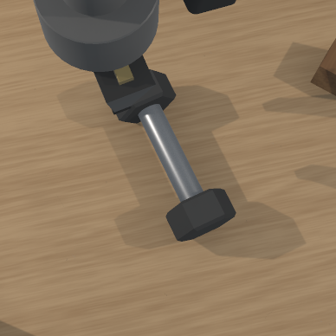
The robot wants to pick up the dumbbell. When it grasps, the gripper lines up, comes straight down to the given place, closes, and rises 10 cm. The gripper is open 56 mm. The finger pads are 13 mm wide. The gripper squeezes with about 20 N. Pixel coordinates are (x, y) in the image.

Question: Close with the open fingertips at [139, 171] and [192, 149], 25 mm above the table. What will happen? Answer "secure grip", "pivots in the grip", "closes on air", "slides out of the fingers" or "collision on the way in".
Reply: secure grip
